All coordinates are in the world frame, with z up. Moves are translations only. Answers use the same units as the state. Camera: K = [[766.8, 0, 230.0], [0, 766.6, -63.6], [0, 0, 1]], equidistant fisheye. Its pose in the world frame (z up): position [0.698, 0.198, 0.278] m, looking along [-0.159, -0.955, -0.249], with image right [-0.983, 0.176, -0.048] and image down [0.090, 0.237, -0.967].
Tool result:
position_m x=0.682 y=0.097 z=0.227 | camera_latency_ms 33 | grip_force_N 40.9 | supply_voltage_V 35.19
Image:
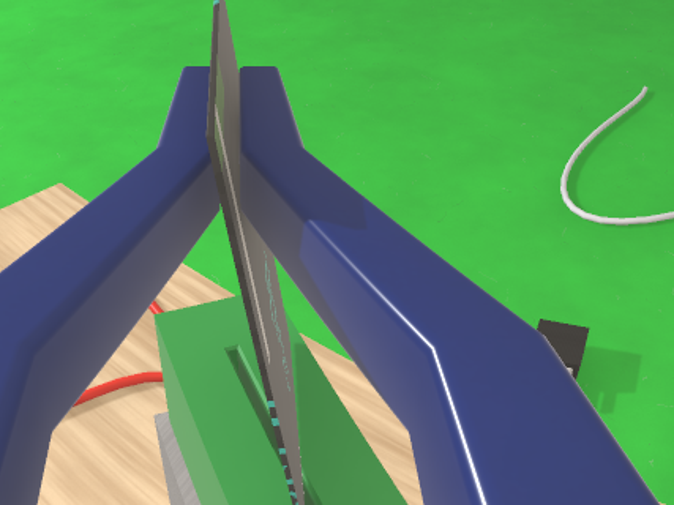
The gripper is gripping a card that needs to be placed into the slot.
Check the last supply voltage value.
35.19 V
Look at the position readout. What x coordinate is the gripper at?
0.682
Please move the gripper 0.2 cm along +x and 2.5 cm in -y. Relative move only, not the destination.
x=0.002 y=-0.025 z=0.000
